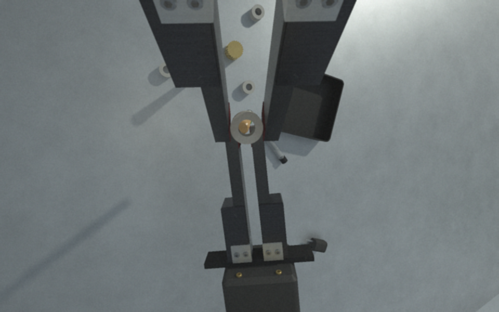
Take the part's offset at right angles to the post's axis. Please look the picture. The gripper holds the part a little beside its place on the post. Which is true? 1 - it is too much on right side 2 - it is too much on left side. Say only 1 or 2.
1
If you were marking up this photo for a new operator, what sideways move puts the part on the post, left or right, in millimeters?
Left, 3.7 mm
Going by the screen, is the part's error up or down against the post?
The error is up on the screen.
